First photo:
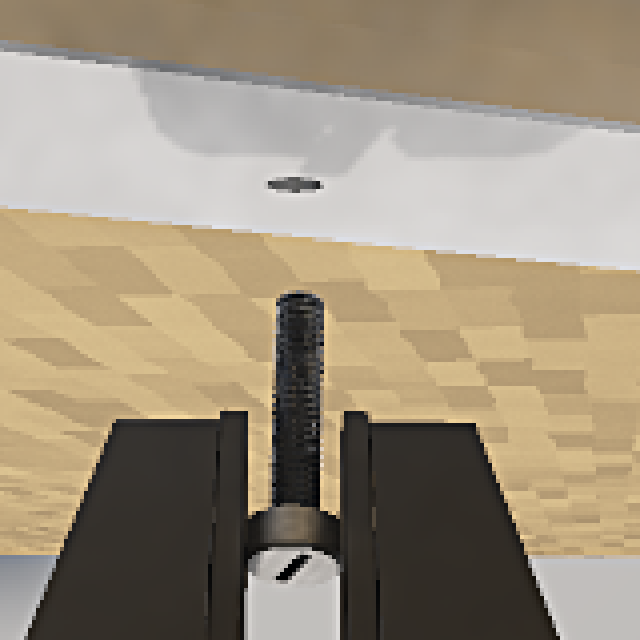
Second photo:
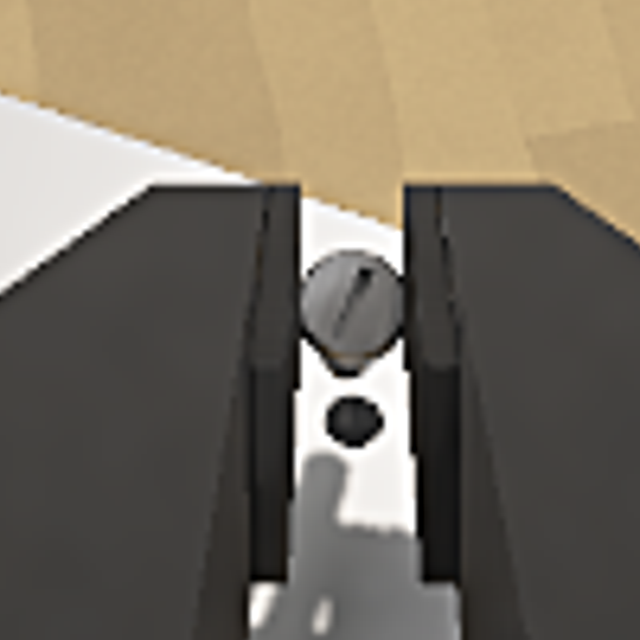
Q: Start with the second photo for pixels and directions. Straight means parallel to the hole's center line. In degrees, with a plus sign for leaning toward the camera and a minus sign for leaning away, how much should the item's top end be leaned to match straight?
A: -21°

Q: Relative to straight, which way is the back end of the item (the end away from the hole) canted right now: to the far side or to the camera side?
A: Camera side
